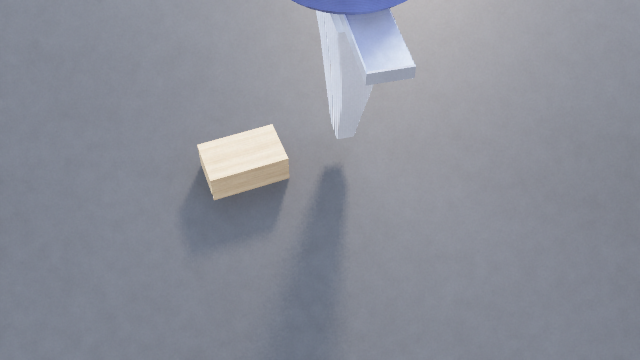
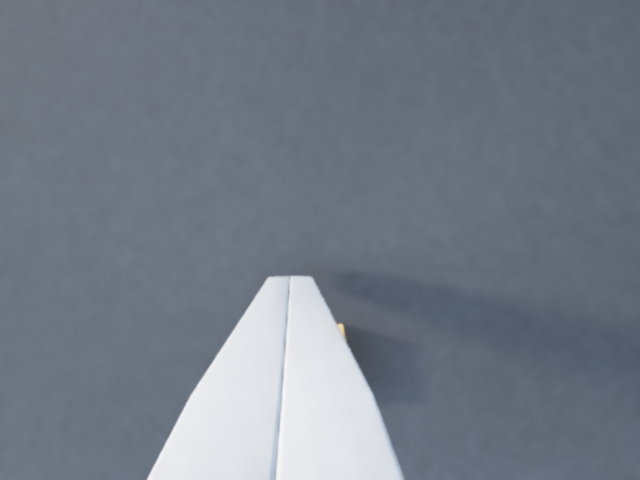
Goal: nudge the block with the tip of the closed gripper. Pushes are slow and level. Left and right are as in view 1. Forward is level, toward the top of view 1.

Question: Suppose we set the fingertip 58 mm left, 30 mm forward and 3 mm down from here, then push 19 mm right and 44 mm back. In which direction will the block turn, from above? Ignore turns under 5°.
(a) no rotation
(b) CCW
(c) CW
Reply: c
